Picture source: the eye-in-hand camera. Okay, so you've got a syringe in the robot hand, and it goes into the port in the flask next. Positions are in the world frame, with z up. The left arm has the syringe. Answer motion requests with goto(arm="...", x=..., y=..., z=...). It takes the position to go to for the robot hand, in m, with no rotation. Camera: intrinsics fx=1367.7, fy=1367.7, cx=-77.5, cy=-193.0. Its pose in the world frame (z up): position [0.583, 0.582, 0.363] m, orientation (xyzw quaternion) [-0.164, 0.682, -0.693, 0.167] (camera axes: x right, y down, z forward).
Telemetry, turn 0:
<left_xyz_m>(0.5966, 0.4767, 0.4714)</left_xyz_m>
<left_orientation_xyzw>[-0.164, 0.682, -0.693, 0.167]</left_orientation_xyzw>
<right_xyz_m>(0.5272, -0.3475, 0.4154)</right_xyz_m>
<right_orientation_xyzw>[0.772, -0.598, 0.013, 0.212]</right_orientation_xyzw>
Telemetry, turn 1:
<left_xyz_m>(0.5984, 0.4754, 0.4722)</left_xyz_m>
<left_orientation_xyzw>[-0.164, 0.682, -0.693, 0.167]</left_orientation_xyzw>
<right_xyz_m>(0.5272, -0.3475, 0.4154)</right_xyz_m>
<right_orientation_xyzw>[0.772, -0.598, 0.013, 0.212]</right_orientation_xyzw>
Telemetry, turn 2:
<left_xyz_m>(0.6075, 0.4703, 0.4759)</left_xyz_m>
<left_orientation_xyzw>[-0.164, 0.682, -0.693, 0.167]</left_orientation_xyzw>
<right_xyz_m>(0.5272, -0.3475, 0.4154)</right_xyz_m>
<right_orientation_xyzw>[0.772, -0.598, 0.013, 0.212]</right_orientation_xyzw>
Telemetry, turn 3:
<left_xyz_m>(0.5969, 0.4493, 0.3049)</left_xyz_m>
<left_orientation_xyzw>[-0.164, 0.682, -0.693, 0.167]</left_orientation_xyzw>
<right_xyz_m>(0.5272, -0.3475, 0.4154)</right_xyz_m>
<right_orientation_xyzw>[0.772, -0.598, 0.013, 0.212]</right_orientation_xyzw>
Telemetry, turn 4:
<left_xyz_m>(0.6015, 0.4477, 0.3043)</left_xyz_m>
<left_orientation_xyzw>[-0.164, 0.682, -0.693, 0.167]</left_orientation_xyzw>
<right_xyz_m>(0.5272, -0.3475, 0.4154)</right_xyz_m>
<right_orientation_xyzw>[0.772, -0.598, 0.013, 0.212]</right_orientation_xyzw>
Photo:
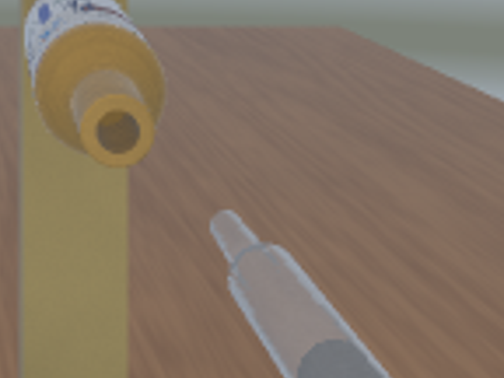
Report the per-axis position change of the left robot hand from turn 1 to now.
(0.0031, -0.0277, -0.1679)

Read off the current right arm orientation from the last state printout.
[0.772, -0.598, 0.013, 0.212]

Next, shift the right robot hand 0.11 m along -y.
goto(arm="right", x=0.5272, y=-0.4575, z=0.4154)
